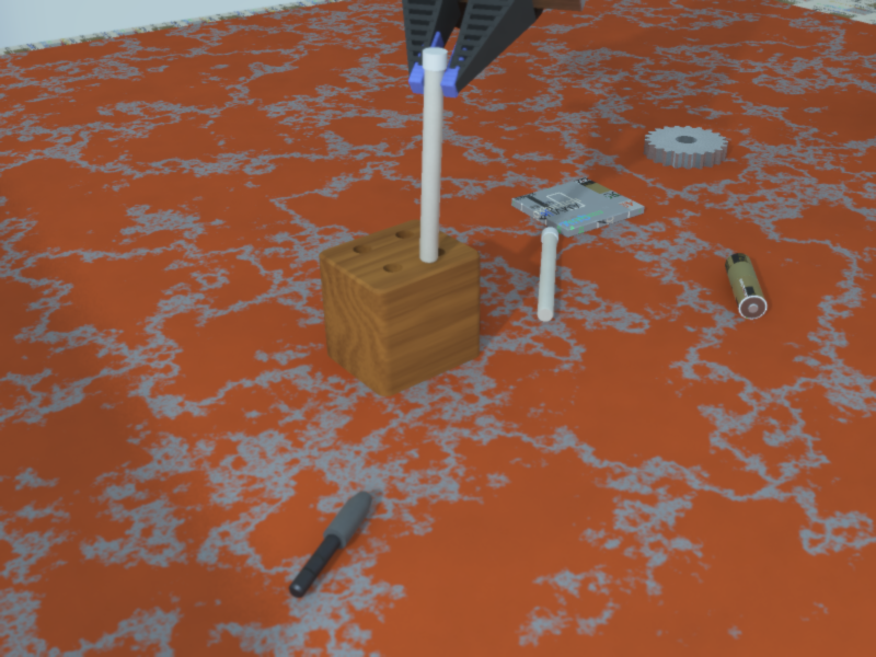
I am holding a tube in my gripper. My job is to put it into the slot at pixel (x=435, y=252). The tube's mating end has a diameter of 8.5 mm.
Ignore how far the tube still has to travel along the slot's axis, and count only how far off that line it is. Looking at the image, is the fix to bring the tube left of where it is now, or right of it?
The fix is to bring it right.

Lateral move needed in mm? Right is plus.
3.4 mm

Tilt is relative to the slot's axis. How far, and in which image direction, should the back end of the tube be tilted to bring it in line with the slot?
3° to the left

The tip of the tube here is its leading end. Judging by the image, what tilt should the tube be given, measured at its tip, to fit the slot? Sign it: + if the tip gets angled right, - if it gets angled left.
3°

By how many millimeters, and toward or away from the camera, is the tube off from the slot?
9.5 mm toward the camera.
